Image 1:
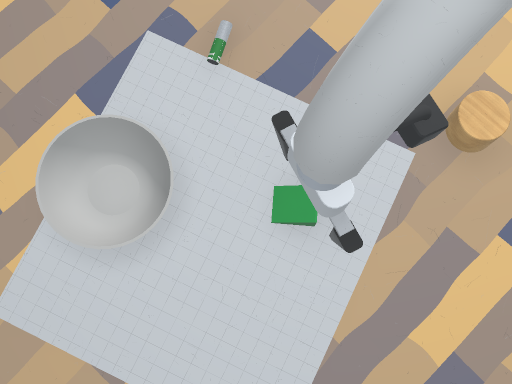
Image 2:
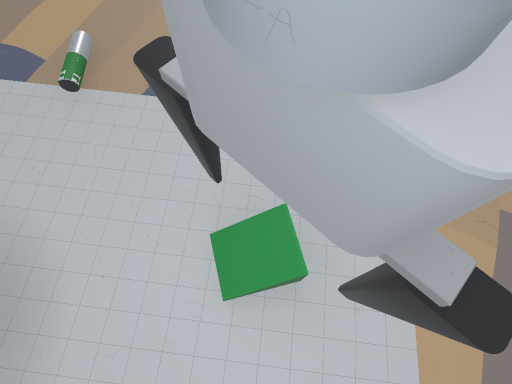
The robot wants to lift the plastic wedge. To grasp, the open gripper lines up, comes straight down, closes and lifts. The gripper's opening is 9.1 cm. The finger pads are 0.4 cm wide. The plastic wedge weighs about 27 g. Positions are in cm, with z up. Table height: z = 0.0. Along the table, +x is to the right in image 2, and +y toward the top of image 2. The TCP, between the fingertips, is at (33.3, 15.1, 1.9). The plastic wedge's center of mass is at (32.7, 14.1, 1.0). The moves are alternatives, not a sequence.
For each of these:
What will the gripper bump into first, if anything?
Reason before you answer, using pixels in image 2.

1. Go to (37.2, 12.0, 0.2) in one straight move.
Path of the gripper's tip: (275, 231) to (341, 291)
Height above the table: 1.9 cm to 0.2 cm
After 3.4 cm, a finger hits the plastic wedge at (258, 214).
Answer: The plastic wedge

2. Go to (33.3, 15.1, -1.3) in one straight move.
Path of the gripper's tip: (275, 231) to (272, 244)
Height above the table: 1.9 cm to -1.3 cm
After 1.9 cm, a finger hits the table at (331, 289).
Answer: The table
